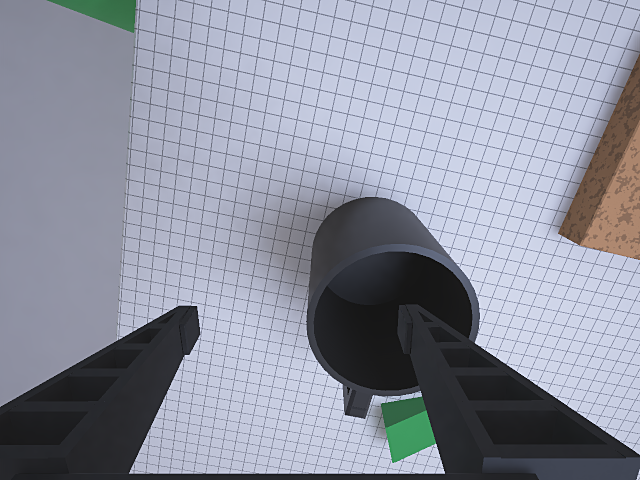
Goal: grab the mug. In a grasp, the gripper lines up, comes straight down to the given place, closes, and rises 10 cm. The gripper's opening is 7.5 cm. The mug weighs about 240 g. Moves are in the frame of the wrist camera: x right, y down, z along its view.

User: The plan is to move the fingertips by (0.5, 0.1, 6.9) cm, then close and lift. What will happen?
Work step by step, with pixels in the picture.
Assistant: Open fingertips: (246, 295) and (383, 295)
Their height above the table: 6.3 cm
Way in: clear.
The fingers overlap it by 3.2 cm from their tips.
Width at the pads: 0.3 cm
Once gripped, the pads press on it head-on.
Weight: about 240 g
Center of mass: (375, 287), 3.8 cm horizontally from the middle of where it's gripped
The pads can hold that.
Answer: It's held firmly, and lifts cleanly.

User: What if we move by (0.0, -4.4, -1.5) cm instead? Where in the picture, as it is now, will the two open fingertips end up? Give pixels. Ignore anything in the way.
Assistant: (186, 199) and (406, 197)

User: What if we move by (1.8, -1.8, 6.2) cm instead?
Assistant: (268, 263) and (409, 263)

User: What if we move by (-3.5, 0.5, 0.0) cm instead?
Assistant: (107, 333) and (305, 332)

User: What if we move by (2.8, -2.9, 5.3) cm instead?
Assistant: (285, 243) and (433, 242)
